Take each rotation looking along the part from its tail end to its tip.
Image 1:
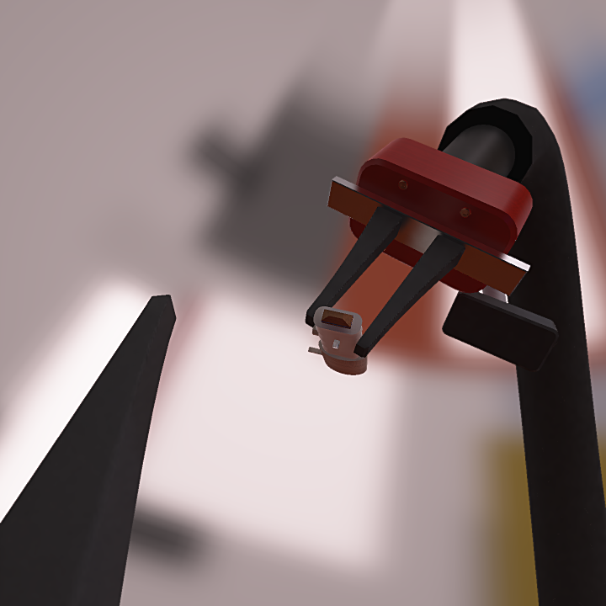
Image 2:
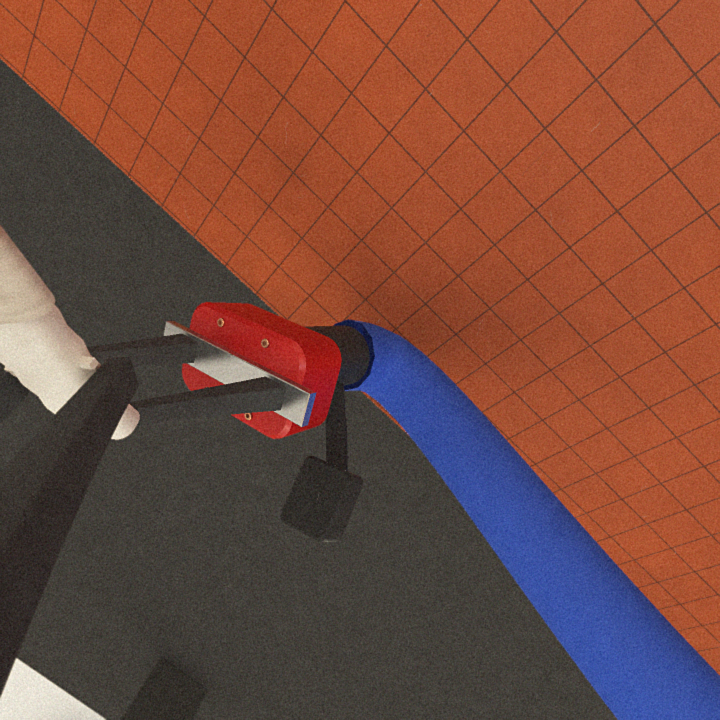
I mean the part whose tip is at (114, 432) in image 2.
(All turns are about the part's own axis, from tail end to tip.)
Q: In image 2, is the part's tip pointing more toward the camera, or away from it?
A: Away

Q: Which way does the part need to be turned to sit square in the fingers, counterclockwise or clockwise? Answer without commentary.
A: Counterclockwise
